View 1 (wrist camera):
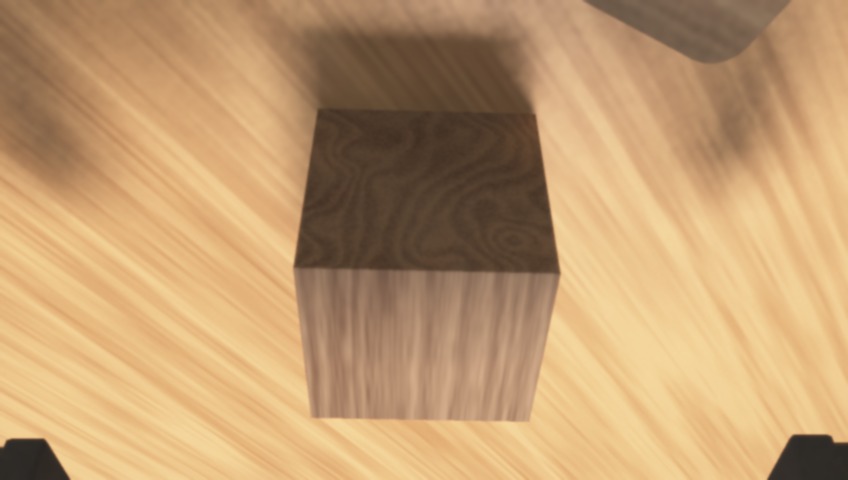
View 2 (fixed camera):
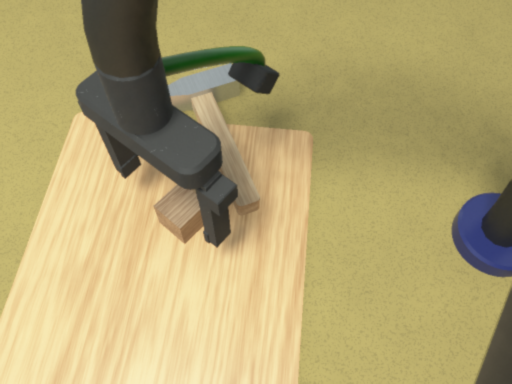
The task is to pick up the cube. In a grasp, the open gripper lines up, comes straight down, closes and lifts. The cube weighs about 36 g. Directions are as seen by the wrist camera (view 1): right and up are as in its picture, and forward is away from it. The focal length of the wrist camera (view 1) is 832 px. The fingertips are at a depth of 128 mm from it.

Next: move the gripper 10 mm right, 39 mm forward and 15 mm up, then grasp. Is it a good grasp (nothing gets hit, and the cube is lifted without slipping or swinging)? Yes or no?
Yes
